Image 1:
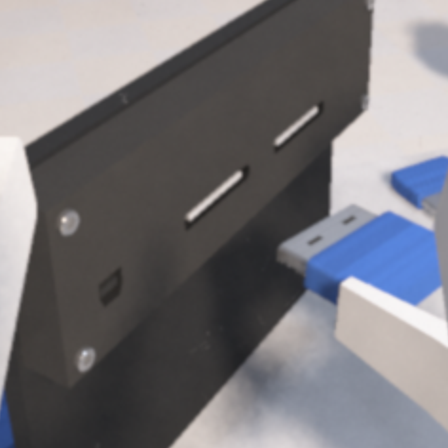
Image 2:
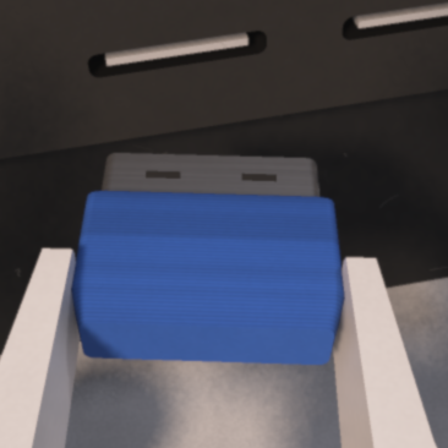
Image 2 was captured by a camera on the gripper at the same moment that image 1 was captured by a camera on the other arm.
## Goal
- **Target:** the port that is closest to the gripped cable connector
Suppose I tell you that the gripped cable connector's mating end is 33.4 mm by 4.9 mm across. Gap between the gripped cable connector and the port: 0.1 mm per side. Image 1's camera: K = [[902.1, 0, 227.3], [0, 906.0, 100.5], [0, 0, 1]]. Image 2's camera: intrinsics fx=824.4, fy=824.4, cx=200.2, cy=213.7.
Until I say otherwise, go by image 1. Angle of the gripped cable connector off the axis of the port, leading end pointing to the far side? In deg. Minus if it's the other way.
8
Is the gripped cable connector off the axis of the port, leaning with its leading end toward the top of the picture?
Yes
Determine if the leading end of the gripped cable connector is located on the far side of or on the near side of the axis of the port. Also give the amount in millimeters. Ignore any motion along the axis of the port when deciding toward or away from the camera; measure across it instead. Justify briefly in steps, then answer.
Image 1: leading end at (316, 230), port at (218, 196)
Image 2: leading end at (211, 166), port at (178, 54)
Let g be the gap along the axis, d the offset away from image 1's camera, and s the offset downward in image 1
s ≈ 0.2 mm
In image 1 it looks 28.2 mm out along the axis: 0.88 g + 0.47 d = 28.2
In image 2 it looks 0.5 mm across the axis (right is positive): 0.69 d - 0.72 s = 0.5
Solving: g = 31.5 mm, d = 0.9 mm
So: 0.9 mm to the far side
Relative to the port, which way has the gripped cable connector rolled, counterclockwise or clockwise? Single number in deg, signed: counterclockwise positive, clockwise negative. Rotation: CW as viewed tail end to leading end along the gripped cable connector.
-4
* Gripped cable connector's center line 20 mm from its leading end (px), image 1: (377, 262)
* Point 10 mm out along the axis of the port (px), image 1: (248, 206)
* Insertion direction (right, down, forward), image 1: [-0.84, -0.23, 0.49]
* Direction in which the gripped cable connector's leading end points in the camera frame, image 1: [-0.72, -0.32, 0.62]
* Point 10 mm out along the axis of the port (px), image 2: (186, 85)
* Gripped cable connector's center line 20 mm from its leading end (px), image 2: (208, 261)
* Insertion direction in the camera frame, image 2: [-0.16, -0.69, 0.71]
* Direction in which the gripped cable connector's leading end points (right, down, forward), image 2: [0.03, -0.72, 0.69]
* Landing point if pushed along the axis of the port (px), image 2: (182, 57)
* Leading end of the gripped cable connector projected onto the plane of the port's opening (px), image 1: (219, 197)
